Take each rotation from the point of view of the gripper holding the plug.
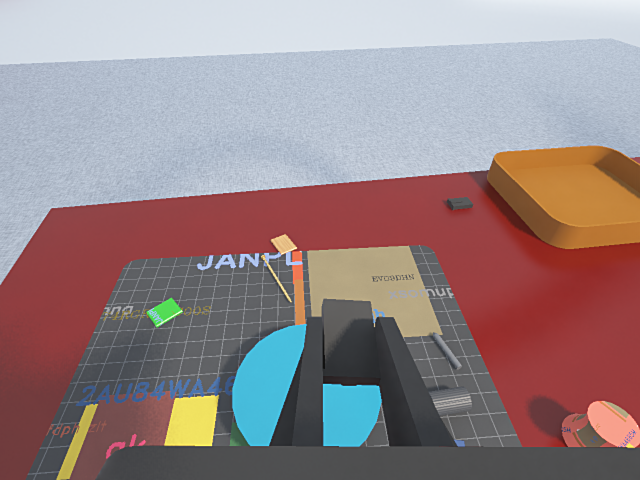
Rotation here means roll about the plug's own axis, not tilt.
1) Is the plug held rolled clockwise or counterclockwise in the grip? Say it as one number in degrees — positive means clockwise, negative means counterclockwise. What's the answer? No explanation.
+7
